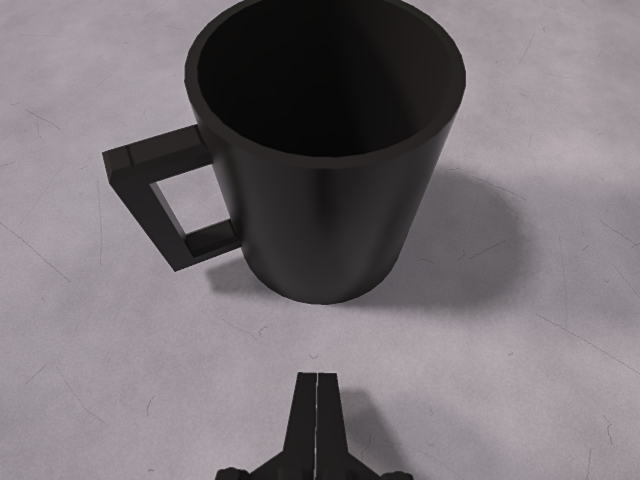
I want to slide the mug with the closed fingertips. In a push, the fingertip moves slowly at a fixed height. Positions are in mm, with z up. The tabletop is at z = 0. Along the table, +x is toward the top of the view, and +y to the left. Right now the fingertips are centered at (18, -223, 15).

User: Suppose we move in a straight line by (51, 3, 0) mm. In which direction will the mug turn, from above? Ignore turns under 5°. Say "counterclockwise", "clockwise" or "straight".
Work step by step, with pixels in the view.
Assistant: The push goes from (316, 395) to (310, 264).
In the view, it goes mostly up.
The center of mass is at (308, 182). Projected to the push's height, it's at (309, 215).
The push's line passes through the center of mass.
Pushing up, through the center of mass, slides it with almost no turn.
Answer: straight

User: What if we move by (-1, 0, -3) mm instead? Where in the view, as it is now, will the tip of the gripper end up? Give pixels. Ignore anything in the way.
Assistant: (316, 399)

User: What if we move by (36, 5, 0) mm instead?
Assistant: (305, 298)

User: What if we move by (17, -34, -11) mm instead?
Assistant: (401, 353)
